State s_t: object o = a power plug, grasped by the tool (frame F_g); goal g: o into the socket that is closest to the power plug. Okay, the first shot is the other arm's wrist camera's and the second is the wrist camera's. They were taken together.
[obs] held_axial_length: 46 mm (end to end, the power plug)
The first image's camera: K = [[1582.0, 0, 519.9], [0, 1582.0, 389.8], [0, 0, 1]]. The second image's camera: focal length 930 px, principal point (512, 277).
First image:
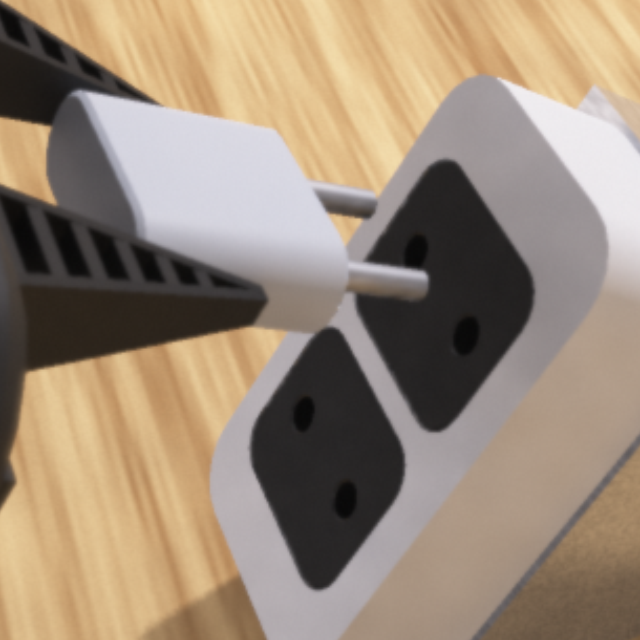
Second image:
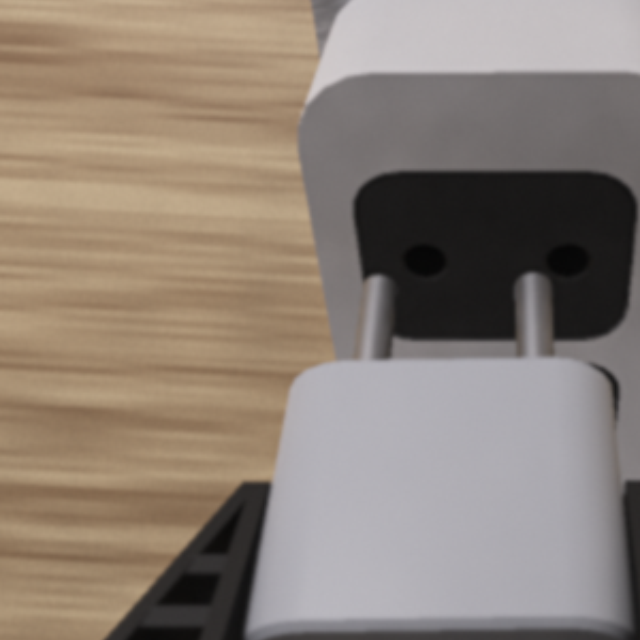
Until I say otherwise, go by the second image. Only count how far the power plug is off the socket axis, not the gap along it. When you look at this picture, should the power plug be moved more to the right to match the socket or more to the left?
right
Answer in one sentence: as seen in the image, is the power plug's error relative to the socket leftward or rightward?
Its error is leftward.
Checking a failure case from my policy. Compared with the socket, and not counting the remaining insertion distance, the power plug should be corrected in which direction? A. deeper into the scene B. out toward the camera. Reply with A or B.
A
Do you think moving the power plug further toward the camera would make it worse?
Yes
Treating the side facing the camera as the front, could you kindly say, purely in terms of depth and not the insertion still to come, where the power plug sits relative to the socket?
In front of it
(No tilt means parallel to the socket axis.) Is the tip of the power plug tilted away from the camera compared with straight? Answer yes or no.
no
